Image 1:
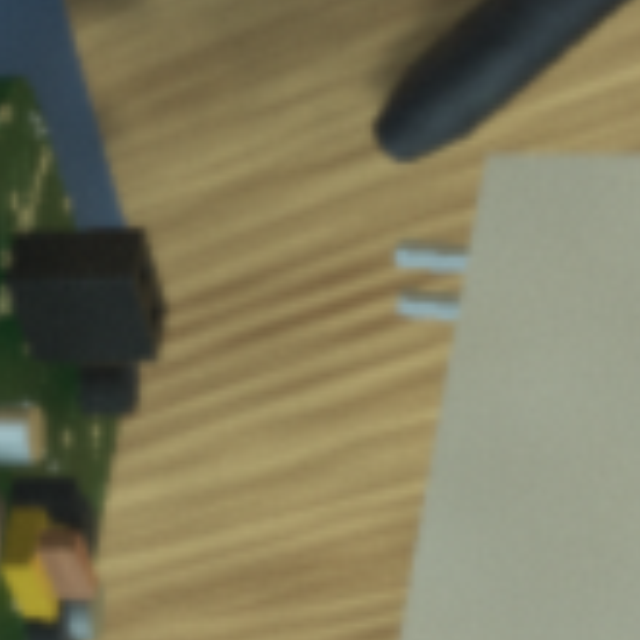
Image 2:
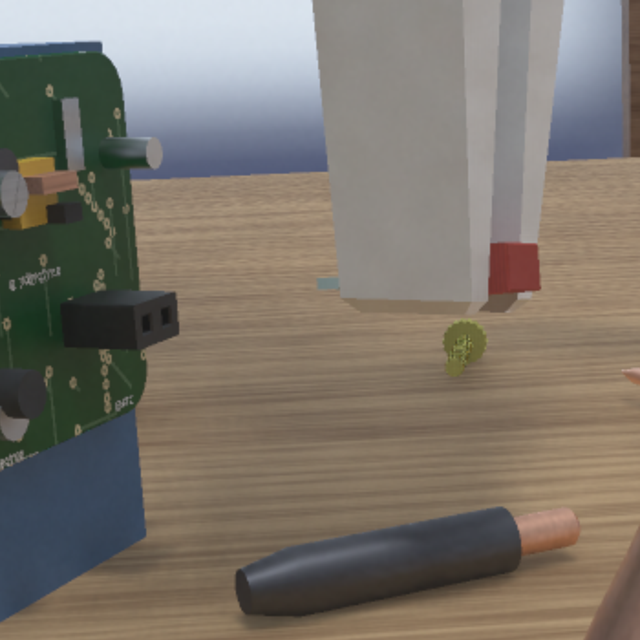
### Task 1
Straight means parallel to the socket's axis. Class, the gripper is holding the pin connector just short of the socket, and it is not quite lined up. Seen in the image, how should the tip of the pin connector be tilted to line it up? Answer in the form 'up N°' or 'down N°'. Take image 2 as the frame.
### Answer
up 6°

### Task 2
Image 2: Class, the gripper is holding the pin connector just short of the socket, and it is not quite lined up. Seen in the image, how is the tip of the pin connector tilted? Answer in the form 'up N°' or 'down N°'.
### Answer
down 6°

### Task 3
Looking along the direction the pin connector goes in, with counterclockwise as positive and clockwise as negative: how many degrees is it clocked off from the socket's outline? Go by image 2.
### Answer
-9°

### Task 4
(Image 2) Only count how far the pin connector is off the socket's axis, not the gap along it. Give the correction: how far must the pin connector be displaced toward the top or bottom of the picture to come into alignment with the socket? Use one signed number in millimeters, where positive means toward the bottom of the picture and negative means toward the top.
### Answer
+5.5 mm

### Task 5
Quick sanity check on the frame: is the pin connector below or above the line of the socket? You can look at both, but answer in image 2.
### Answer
Above

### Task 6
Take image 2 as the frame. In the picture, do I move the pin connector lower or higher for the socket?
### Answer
Move it lower in the picture.

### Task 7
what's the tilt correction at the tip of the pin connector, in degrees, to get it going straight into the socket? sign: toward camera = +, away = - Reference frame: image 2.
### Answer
+3°

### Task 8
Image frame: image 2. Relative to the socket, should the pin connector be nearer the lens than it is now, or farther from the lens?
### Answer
Nearer
